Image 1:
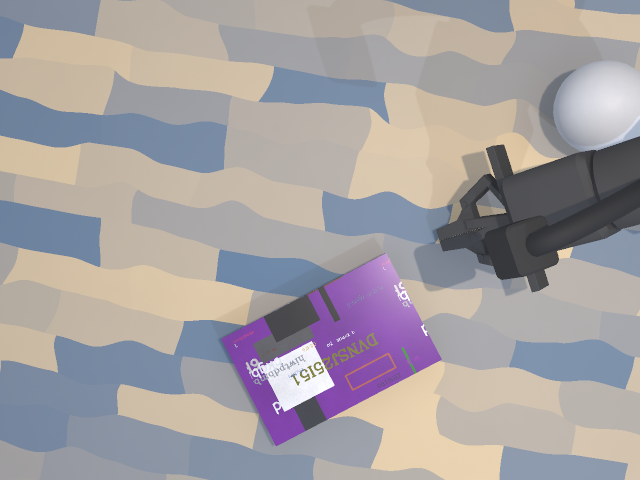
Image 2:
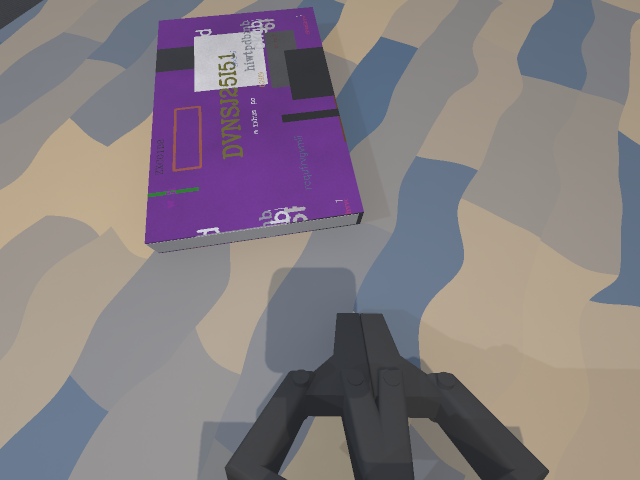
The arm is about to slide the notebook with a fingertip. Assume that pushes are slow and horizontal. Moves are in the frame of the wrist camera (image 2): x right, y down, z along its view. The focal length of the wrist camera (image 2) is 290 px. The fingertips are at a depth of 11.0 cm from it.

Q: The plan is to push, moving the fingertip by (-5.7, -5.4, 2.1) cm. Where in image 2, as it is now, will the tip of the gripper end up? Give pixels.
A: (226, 191)

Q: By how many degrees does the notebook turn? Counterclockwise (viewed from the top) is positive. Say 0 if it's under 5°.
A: -13

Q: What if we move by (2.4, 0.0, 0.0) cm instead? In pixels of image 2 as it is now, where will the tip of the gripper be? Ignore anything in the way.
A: (421, 322)
